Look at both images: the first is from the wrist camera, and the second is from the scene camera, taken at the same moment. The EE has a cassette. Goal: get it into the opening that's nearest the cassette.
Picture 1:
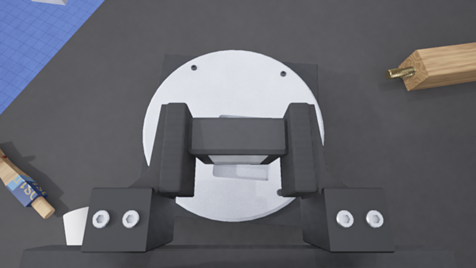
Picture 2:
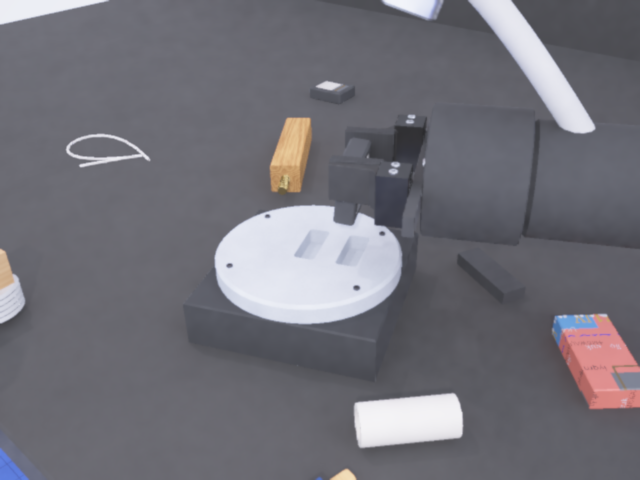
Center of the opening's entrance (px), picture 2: x=353, y=250
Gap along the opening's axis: 28 mm
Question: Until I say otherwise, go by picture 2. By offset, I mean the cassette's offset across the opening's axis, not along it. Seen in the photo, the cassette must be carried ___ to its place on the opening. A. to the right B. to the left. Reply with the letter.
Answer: A
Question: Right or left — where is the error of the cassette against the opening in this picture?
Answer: Left
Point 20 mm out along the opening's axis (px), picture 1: x=242, y=160
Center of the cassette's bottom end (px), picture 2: x=348, y=212
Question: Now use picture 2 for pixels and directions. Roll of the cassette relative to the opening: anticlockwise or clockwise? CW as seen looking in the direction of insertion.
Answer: Anticlockwise
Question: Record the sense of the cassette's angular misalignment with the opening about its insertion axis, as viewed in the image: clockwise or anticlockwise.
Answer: anticlockwise
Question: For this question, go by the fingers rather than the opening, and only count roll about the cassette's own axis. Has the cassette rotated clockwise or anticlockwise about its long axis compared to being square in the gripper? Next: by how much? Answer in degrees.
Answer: 0°
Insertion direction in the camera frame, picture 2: [0.02, 0.85, 0.53]
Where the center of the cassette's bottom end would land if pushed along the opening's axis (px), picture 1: x=237, y=163
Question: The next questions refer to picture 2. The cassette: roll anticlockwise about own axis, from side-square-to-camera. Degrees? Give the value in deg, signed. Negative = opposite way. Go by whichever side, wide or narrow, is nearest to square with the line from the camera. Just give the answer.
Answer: -8
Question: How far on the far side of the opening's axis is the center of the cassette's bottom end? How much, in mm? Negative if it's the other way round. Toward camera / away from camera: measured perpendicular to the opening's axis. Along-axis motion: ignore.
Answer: -2
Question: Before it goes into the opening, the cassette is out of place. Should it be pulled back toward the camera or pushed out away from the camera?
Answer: Pushed out
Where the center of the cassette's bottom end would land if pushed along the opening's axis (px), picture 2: x=348, y=252
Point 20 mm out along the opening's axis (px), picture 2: x=353, y=222
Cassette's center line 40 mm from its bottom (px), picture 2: x=356, y=150
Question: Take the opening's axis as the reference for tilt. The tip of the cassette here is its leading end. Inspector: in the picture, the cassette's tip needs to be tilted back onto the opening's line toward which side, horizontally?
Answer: Right
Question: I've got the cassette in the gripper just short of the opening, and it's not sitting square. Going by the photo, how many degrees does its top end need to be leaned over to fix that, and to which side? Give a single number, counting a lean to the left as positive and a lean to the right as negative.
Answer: 6°
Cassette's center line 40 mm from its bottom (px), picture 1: x=238, y=134
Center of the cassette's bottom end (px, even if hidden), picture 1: x=236, y=152
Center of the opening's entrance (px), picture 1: x=241, y=167
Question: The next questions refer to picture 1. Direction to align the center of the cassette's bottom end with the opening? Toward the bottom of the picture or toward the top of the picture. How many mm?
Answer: Down, 2 mm
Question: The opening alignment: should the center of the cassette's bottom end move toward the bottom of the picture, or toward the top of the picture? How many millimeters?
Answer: Down, 2 mm
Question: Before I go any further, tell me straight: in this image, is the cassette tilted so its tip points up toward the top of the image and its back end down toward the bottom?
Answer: Yes
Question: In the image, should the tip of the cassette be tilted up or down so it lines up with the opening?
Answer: down
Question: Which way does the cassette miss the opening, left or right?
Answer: left
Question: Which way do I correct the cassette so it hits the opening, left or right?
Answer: right
